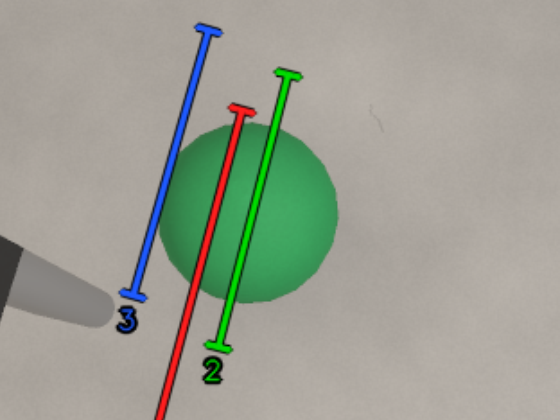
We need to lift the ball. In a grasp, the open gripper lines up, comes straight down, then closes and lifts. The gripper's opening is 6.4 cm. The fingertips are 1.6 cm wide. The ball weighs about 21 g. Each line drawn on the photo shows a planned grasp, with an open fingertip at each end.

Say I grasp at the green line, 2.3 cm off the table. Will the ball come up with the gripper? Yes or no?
Yes
